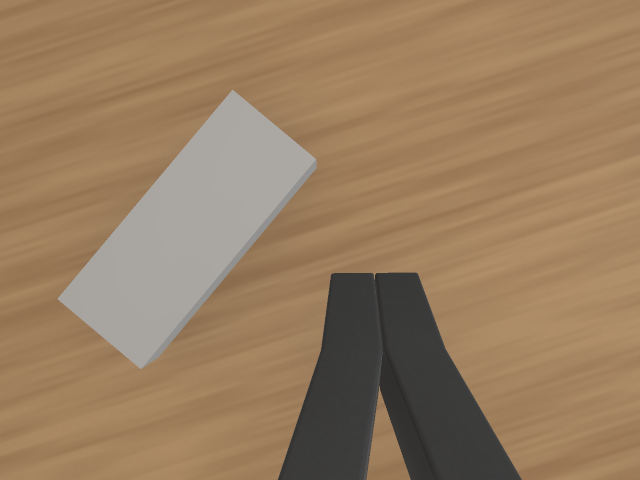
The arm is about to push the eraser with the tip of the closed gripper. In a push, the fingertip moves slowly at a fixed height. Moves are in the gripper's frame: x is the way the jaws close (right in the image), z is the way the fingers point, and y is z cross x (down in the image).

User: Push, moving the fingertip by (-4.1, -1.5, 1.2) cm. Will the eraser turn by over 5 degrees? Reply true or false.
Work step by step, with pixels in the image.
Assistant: The push goes from (373, 295) to (165, 199).
In the image, it goes mostly left.
The center of mass is at (193, 229).
The push's line passes above the center of mass.
Pushing left, above the center of mass, turns it counterclockwise.
Answer: true
